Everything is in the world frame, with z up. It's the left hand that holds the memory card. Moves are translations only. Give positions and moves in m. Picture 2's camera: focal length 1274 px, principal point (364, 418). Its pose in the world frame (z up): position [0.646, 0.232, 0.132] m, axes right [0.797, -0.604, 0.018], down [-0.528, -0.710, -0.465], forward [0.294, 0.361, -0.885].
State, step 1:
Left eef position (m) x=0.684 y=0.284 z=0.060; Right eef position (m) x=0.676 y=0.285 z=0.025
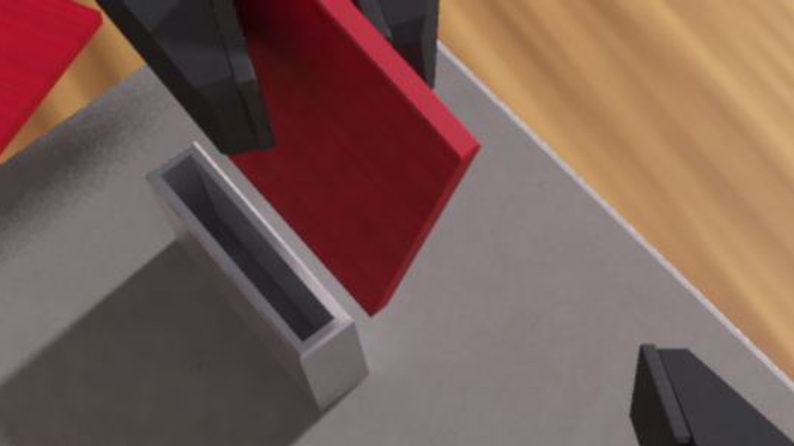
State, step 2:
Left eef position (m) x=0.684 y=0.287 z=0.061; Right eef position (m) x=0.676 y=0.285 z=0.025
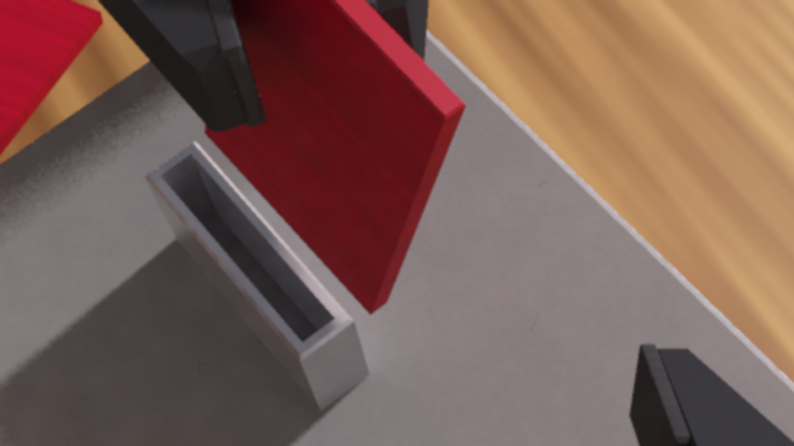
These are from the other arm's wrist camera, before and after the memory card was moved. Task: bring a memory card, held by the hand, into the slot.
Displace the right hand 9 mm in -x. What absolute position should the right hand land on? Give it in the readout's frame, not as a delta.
x=0.667 y=0.285 z=0.025
